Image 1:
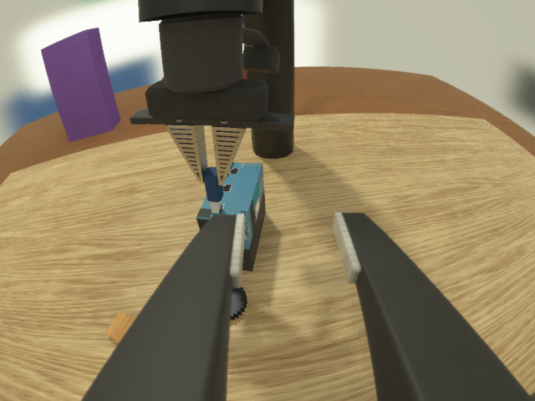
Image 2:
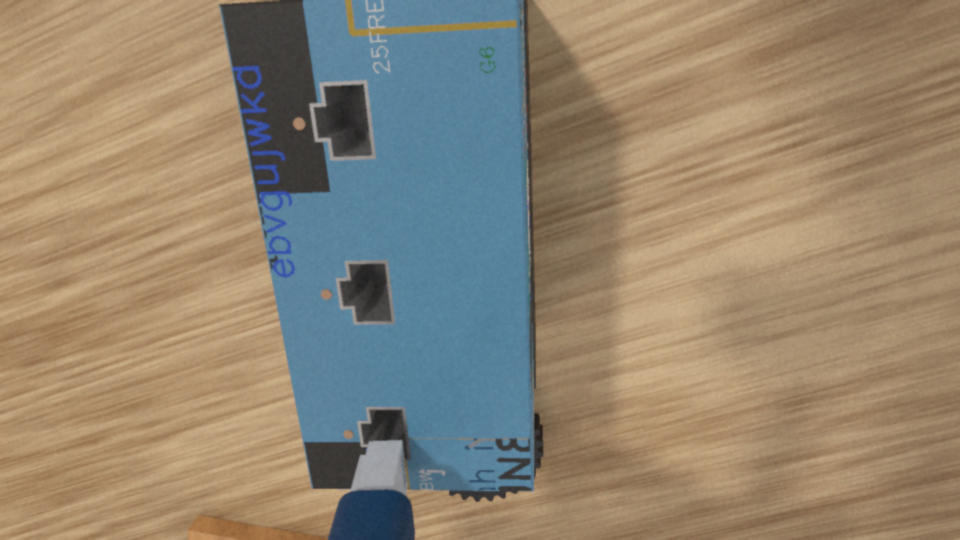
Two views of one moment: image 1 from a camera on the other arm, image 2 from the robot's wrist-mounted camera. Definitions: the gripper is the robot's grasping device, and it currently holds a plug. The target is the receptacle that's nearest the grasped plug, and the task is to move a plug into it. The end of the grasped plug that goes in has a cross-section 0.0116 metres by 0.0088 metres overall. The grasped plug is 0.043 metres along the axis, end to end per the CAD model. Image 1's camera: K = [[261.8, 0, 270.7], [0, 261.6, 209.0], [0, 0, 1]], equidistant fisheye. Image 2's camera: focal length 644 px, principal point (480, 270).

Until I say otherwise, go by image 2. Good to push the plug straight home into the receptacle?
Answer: Not yet. Tilt the plug's back end 4° left, pivoting on its tip. Move the plug 2 mm left and 5 mm to the near side. Then push it straight in.
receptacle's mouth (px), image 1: (218, 208)
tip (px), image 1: (217, 209)
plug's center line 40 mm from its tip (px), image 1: (212, 174)
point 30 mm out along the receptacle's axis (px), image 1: (213, 182)
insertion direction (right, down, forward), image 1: [0.03, 0.74, 0.67]
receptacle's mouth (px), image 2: (388, 433)
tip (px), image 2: (388, 463)
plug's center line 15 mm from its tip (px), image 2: (377, 518)
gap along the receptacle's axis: 3 mm
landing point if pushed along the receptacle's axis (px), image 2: (392, 453)
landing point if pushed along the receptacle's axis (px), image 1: (217, 211)
